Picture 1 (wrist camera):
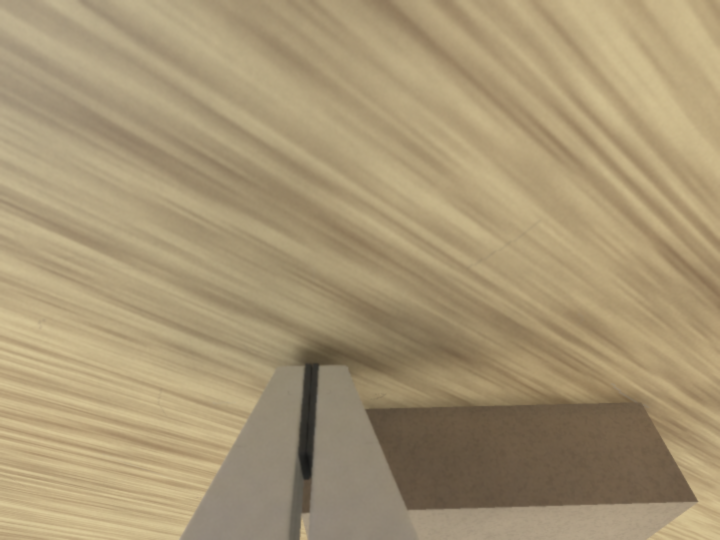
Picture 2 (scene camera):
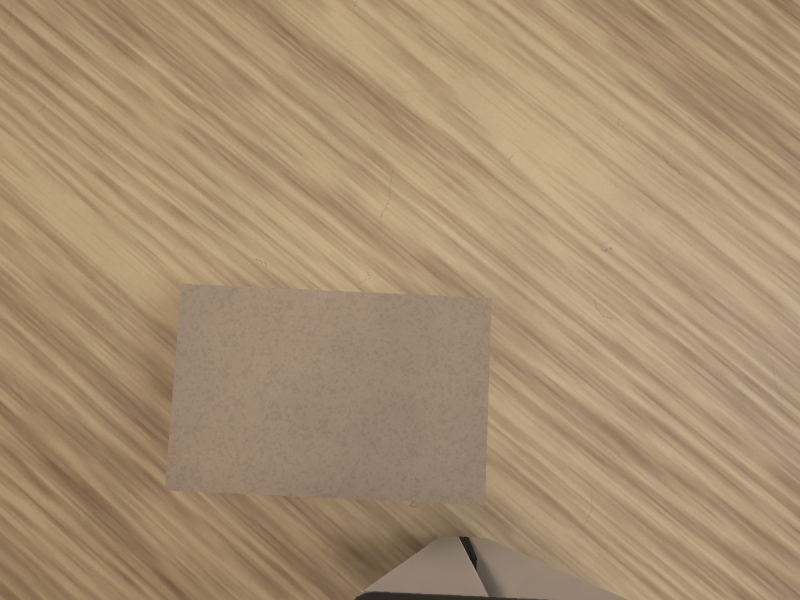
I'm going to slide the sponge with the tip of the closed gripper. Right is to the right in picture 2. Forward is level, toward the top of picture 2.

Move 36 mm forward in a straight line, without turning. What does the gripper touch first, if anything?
The sponge
